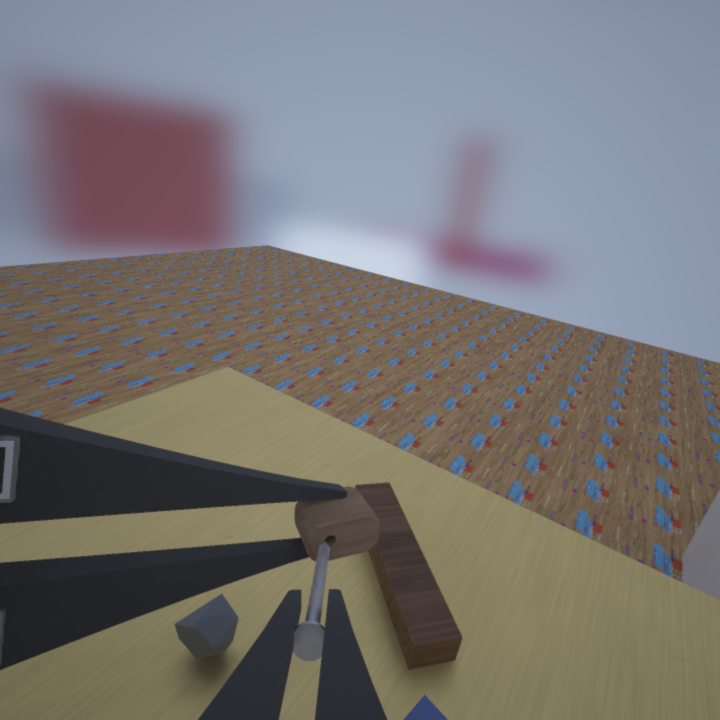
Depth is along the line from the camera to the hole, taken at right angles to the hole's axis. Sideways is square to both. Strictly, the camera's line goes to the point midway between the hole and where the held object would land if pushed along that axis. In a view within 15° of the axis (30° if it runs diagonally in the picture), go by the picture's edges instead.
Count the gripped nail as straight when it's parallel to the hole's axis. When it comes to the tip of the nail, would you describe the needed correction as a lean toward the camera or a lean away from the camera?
Toward
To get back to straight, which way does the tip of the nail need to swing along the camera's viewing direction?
Toward the camera
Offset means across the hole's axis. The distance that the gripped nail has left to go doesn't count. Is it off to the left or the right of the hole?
left
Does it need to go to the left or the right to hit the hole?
right
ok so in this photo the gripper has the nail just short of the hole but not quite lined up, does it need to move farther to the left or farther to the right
farther to the right
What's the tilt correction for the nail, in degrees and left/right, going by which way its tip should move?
13° left
